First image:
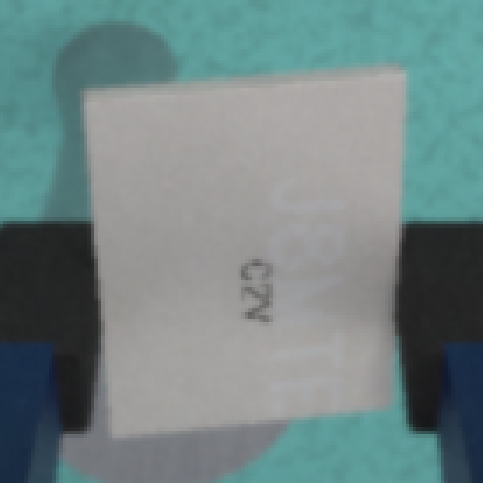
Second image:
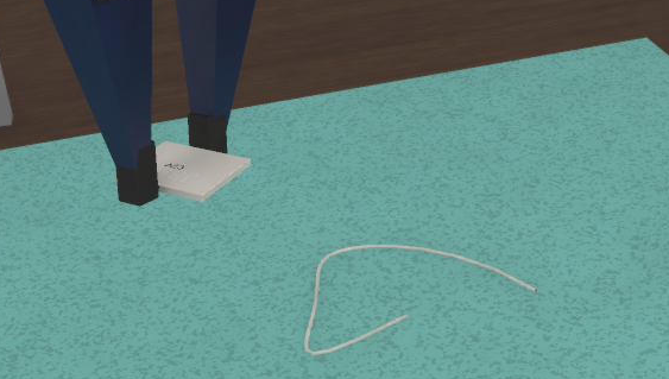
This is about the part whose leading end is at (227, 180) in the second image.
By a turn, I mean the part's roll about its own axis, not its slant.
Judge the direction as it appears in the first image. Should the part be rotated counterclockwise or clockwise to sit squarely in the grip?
Clockwise
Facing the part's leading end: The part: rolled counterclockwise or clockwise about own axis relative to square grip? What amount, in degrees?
Counterclockwise, 9 degrees
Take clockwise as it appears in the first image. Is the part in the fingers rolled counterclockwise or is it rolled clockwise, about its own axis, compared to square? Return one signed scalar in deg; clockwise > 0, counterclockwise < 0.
-9
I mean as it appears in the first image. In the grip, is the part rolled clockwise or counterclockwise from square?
Counterclockwise
